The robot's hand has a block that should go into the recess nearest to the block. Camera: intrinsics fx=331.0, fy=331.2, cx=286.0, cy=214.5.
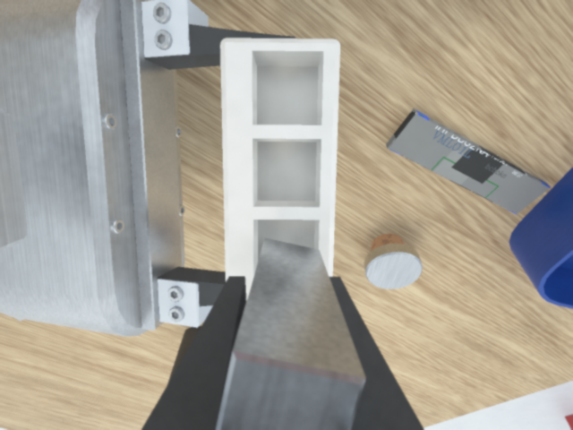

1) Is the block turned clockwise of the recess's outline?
Yes.
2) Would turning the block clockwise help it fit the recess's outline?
No.
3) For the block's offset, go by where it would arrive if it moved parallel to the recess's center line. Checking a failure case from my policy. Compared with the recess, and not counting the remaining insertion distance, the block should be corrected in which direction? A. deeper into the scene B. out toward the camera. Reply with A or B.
B
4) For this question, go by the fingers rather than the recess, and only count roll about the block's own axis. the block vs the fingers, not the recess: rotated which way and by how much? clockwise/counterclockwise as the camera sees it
clockwise, 12°
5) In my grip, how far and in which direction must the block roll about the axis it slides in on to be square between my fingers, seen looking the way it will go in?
12° counterclockwise
